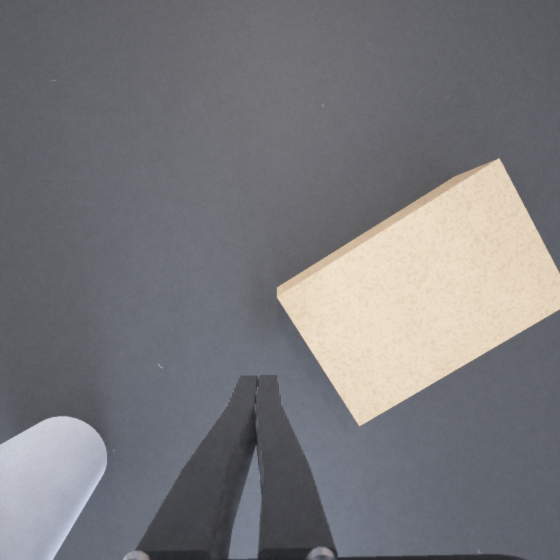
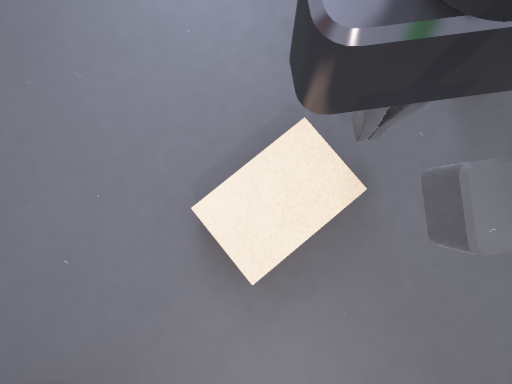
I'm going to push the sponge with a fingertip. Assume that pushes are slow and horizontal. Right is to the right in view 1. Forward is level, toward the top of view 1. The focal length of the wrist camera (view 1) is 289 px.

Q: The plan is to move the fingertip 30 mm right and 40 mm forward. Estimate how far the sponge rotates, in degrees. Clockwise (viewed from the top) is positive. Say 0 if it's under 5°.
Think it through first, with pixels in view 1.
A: The push goes from (258, 394) to (326, 307).
In view 1, it goes mostly up.
The center of mass is at (410, 293). Projected to the push's height, it's at (419, 296).
The push's line passes left of the center of mass.
Pushing up, left of the center of mass, turns it clockwise.
Answer: 14
